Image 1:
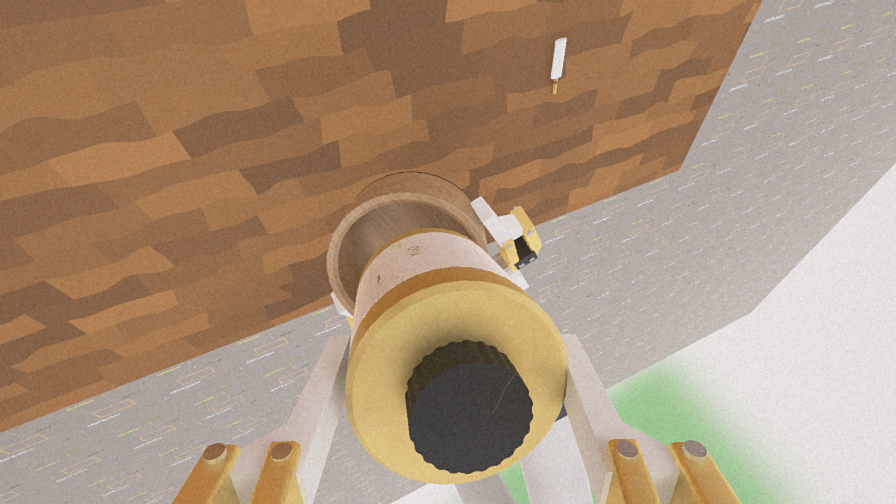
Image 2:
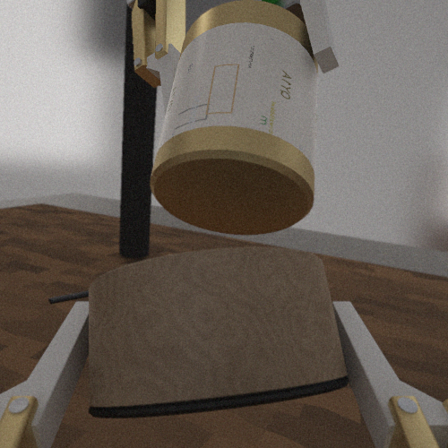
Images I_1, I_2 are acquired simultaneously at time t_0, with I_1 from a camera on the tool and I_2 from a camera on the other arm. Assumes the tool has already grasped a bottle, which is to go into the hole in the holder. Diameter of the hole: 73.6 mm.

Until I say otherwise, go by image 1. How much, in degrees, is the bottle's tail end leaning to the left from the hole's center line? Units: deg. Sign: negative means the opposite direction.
-8

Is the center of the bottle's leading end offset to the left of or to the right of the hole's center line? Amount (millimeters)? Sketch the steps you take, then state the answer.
Leading end at [429, 296], hole at [408, 271]
Gap along the axis ≈ 29.1 mm
Pushed straight in, it lands at [431, 266]
Its miss has a component of 22.5 px to the right
Scale that way ≈ 1.96 px/mm
Offset = 22.5 / 1.96 = 11.5 mm
Answer: 11.5 mm right

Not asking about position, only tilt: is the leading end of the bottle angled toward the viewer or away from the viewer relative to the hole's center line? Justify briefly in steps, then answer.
Leading end at [429, 296]
50 mm back along its center line: [447, 347]
If it were straight, that would be at [423, 373]
The difference has a component of 25.1 px toward the viewer
At about 2.34 px/mm, that's 25.1 / 2.34 = 10.7 mm
Its tail end leans asin(10.7 / 50) = 12° that way, so its leading end points away from the viewer
Answer: Away

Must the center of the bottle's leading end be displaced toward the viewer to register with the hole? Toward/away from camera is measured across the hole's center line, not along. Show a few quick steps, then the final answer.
Image 1: leading end at [429, 296], hole at [408, 271]
Image 2: leading end at [229, 203], hole at [207, 282]
Let g be the gap along the axis, d the offset away from image 1's camera, and s the offset to the right in image 1
s ≈ 11.5 mm
In image 1 it looks 9.5 mm out along the axis: 0.48 g + 0.88 d - 0.05 s = 9.5
In image 2 it looks 29.3 mm out along the axis: 0.98 g + 0.16 d + 0.14 s = 29.3
Solving: g = 29.0 mm, d = -4.4 mm
Answer: No

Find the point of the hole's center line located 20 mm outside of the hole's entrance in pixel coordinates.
[404, 291]

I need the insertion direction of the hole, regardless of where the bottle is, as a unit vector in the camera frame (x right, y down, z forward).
[0.00, -0.43, 0.90]

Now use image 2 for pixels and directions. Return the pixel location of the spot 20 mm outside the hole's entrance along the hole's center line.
[202, 231]

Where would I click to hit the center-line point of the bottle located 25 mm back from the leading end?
[236, 151]

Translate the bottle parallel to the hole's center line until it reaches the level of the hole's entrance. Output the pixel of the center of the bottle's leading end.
[239, 276]

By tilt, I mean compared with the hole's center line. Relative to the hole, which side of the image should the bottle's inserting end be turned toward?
Right

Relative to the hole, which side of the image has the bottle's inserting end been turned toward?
Left
